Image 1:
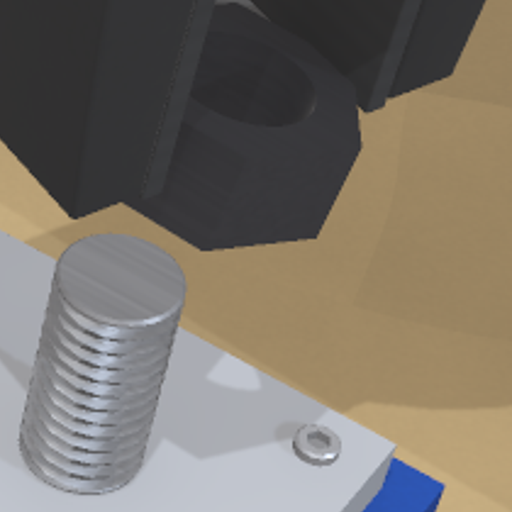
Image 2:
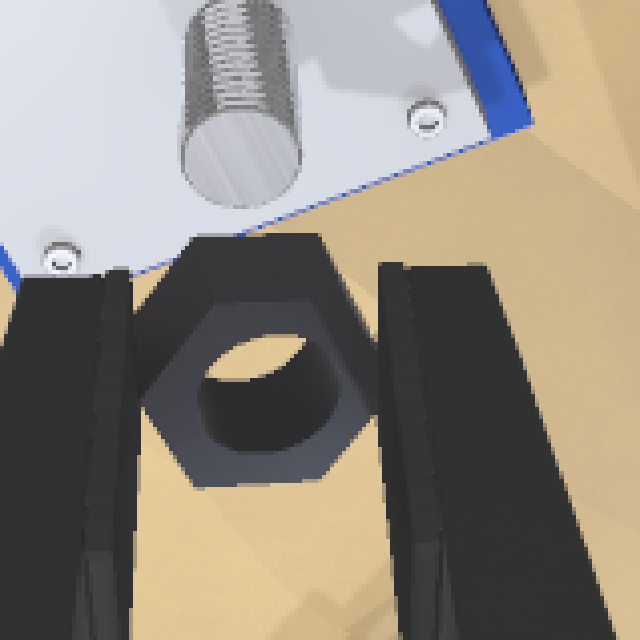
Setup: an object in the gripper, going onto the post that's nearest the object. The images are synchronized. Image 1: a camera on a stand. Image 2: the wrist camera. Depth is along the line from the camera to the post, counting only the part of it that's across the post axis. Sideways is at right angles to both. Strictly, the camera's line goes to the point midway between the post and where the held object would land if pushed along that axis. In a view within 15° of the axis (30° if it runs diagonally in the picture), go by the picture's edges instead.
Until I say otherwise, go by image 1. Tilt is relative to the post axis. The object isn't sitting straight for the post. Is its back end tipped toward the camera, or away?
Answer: Away
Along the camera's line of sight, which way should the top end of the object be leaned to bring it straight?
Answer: Toward the camera
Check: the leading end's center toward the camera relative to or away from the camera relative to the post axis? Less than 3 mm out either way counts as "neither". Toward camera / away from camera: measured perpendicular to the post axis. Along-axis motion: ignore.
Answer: toward
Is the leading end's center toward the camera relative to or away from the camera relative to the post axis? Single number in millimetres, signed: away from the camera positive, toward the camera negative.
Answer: -4
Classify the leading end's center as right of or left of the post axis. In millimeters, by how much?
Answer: right, 4 mm
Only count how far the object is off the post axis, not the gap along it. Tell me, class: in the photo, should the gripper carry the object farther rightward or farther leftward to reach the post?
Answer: It should carry it farther leftward.
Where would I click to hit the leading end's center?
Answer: [198, 172]
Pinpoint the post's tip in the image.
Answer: [121, 276]
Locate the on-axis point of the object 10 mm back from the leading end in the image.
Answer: [240, 80]
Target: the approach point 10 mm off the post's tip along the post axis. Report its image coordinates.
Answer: [140, 198]
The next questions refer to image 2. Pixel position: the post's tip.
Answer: [241, 159]
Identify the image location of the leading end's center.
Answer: [244, 324]
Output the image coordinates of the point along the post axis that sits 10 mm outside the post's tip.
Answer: [242, 217]
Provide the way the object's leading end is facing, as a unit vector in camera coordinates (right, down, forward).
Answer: [-0.20, -0.50, 0.84]
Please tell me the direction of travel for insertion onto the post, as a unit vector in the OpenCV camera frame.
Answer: [-0.01, -0.51, 0.86]
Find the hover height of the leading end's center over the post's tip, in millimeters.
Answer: 18 mm
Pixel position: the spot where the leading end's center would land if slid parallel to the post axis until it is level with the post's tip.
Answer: [242, 211]
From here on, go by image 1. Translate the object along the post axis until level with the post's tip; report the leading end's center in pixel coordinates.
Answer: [160, 319]
